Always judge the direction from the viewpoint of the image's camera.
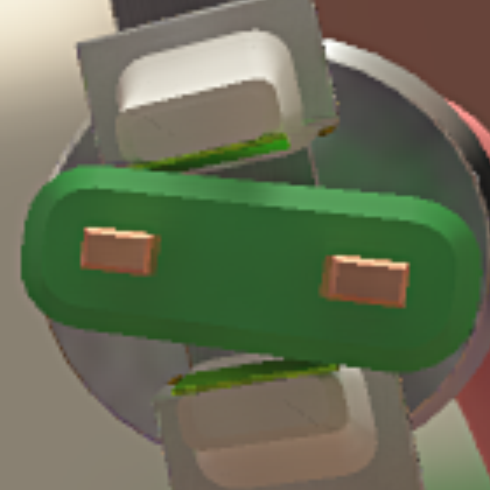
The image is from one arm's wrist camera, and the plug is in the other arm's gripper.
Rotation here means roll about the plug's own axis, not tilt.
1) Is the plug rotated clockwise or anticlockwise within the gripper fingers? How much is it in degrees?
19° clockwise
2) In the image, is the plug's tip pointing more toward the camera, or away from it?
Toward
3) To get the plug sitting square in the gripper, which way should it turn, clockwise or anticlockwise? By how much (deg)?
19° anticlockwise
